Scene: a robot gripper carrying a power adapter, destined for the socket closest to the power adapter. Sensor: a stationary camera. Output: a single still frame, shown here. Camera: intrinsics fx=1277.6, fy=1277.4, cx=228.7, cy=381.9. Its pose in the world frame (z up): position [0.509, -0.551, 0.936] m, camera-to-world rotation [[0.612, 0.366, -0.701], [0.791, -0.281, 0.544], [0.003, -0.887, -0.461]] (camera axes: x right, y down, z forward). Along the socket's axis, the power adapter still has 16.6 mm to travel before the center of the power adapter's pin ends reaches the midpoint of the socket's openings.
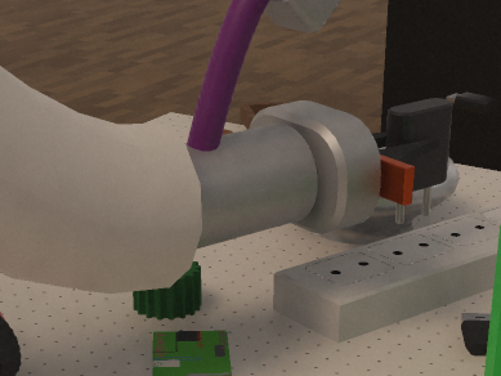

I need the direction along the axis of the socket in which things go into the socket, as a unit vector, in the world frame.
[0.00, 0.00, -1.00]
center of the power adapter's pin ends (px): (412, 219)
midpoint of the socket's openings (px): (410, 248)
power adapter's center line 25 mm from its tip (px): (415, 172)
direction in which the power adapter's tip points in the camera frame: [0.00, 0.89, 0.46]
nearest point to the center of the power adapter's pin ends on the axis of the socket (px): (413, 218)
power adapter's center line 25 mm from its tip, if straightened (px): (415, 172)
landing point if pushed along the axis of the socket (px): (410, 249)
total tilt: 0°
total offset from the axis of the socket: 0.5 mm
